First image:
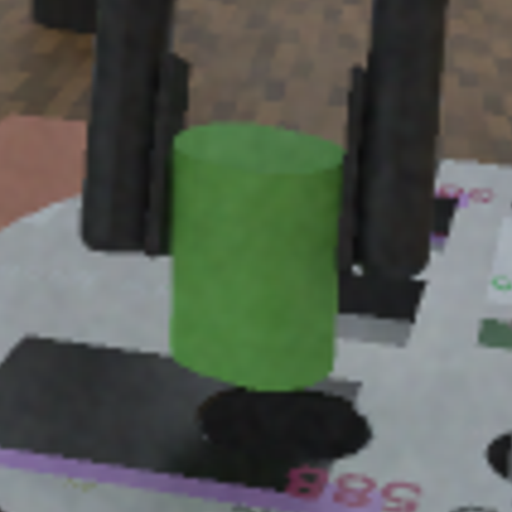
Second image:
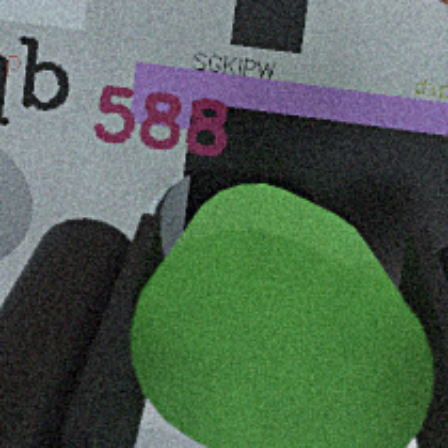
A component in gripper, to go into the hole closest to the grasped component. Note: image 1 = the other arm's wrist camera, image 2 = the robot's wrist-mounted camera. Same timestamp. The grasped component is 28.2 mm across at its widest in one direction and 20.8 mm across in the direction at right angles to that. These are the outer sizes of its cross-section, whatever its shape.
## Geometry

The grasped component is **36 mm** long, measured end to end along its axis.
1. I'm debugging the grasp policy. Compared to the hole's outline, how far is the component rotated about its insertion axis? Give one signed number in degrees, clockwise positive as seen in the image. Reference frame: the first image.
19°

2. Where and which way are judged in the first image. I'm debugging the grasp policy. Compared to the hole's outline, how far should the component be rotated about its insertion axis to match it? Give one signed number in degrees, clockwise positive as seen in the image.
-19°

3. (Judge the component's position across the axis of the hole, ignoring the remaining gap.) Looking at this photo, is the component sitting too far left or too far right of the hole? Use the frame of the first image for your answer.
It's sitting too far left.

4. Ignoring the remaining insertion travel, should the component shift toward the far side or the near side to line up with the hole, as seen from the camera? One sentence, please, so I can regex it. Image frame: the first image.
It should shift toward the near side.

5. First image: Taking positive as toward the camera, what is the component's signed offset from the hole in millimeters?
-2.1 mm

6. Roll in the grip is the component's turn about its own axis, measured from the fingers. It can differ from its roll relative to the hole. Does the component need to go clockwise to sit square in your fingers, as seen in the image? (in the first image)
No

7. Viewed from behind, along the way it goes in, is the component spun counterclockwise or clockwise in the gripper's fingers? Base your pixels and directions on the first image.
clockwise

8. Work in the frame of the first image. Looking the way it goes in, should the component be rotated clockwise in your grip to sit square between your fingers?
No
